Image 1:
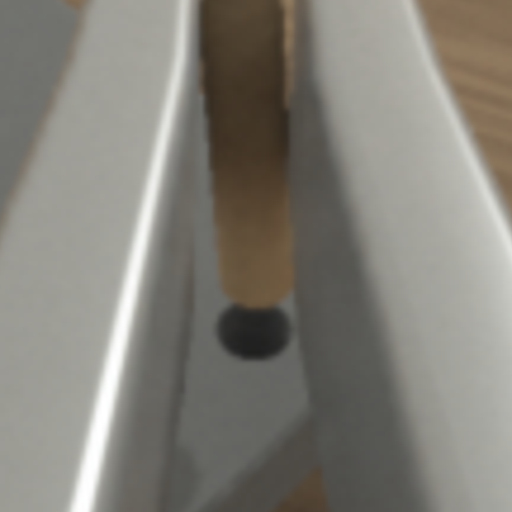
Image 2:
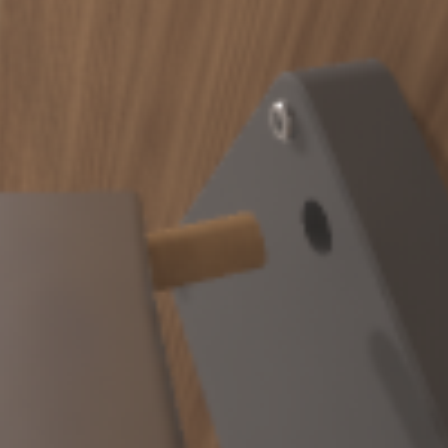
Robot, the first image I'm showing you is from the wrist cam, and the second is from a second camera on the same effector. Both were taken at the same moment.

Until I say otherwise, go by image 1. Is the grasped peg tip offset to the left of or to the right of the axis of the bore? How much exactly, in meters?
0.0000 m
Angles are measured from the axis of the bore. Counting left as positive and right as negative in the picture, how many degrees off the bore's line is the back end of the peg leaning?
4.7°
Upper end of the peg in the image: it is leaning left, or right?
left
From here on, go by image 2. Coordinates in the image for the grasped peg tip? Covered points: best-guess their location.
[254, 239]
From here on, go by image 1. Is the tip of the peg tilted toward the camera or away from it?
toward
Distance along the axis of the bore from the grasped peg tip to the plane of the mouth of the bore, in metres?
0.0075 m
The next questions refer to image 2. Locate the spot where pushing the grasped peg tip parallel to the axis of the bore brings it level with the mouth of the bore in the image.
[316, 227]
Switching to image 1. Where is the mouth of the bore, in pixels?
[254, 329]
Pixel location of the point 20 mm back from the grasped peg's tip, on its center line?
[246, 109]
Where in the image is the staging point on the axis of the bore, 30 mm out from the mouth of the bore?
[268, 100]
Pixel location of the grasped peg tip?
[257, 278]
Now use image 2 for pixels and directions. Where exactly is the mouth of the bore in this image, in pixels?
[316, 227]
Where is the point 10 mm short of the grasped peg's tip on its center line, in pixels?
[167, 259]
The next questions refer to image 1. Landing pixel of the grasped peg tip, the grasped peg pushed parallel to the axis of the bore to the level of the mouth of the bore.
[254, 329]
